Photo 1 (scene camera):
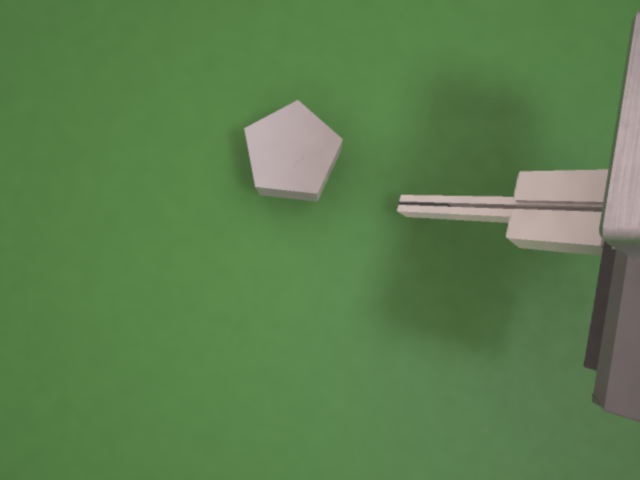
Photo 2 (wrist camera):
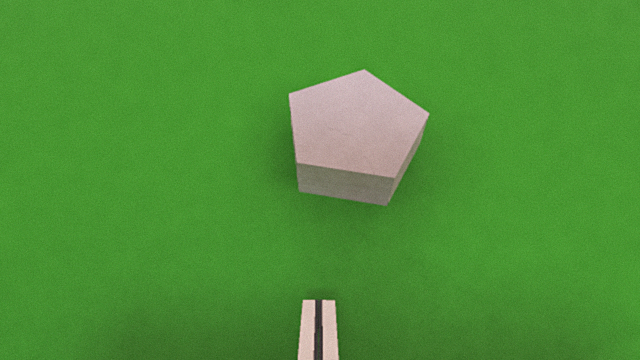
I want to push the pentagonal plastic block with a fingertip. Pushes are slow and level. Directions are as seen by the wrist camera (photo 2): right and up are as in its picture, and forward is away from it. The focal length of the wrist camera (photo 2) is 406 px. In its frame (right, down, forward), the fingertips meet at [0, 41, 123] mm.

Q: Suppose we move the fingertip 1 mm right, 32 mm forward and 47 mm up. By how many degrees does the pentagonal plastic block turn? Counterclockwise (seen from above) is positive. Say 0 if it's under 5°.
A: -11
